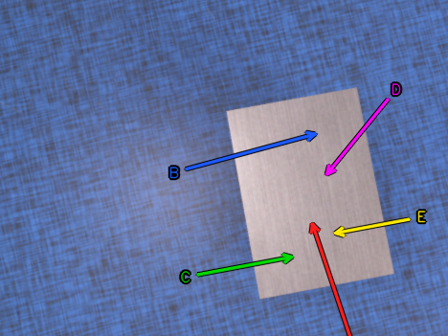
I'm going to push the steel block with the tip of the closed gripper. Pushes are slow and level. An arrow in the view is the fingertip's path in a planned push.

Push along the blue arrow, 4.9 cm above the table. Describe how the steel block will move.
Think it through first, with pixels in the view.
The push goes from (186, 169) to (314, 134).
In the view, it goes mostly right.
The center of mass is at (306, 197).
The push's line passes above the center of mass.
Pushing right, above the center of mass, turns it clockwise.
Answer: It slides, and turns clockwise by about 35° (seen from above).
